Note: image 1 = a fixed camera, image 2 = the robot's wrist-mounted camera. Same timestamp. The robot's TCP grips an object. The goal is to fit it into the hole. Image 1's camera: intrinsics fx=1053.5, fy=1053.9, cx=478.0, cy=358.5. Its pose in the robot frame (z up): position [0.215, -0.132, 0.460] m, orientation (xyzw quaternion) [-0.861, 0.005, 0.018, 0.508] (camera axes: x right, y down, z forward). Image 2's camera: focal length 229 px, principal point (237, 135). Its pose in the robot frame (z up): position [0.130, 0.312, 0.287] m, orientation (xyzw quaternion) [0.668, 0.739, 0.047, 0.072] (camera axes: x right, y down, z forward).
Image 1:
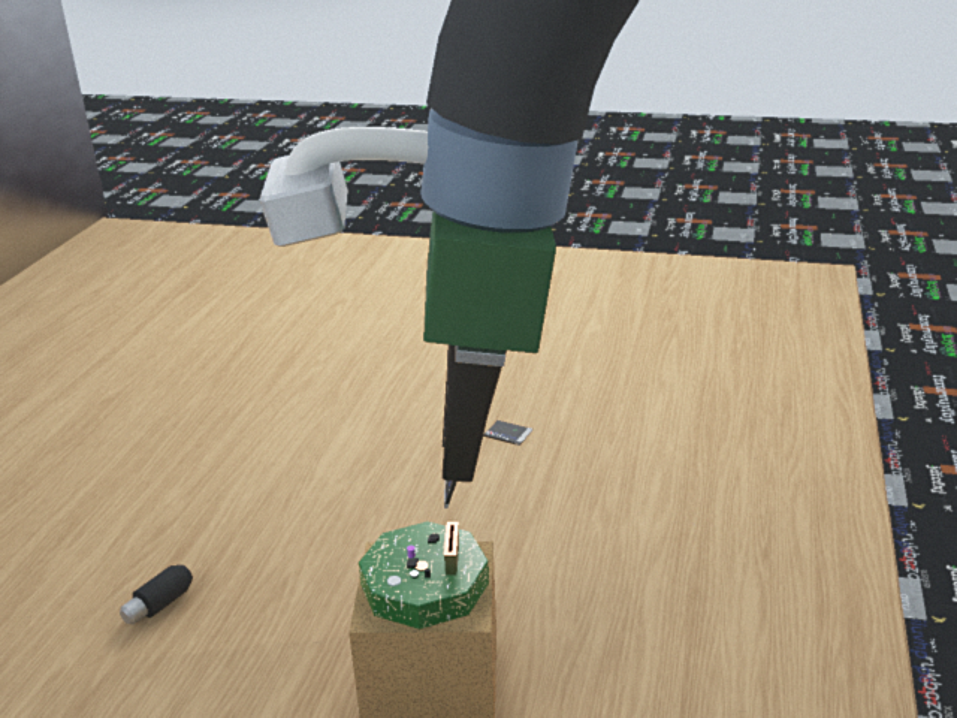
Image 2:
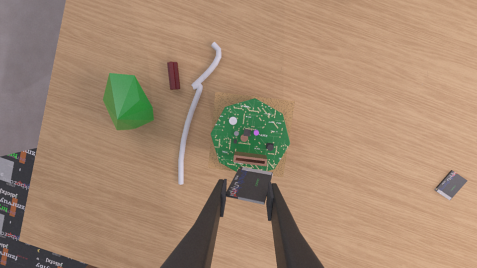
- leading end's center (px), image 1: (446, 491)
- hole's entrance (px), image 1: (451, 538)
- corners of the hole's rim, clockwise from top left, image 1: (450, 524), (454, 524), (452, 552), (447, 552)
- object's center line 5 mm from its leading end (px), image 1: (448, 485)
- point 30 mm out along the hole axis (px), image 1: (448, 493)
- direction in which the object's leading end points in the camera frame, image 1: [-0.24, 0.72, 0.65]
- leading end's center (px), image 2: (255, 170)
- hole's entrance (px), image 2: (250, 160)
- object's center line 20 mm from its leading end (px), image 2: (249, 187)
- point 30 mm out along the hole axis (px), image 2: (250, 172)
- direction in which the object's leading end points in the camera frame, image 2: [0.28, -0.40, 0.87]
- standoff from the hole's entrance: 28.6 mm
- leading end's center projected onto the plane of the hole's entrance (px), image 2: (254, 159)
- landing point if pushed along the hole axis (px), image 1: (448, 534)
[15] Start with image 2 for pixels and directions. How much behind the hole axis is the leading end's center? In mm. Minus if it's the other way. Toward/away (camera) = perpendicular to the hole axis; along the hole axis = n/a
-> -0.7
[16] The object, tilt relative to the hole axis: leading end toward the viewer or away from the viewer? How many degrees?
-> toward, 14 degrees
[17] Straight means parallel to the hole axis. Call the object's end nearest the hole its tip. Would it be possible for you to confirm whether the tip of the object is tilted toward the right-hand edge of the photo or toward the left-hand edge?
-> It is tilted toward the right-hand edge.
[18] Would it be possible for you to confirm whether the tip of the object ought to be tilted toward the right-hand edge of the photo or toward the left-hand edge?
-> It ought to be tilted toward the left-hand edge.
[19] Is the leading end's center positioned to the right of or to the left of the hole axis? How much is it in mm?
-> right, 3.8 mm
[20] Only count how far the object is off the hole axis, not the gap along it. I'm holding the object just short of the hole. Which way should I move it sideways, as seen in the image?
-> Left.
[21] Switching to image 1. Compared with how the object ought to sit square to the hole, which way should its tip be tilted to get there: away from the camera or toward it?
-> Toward it
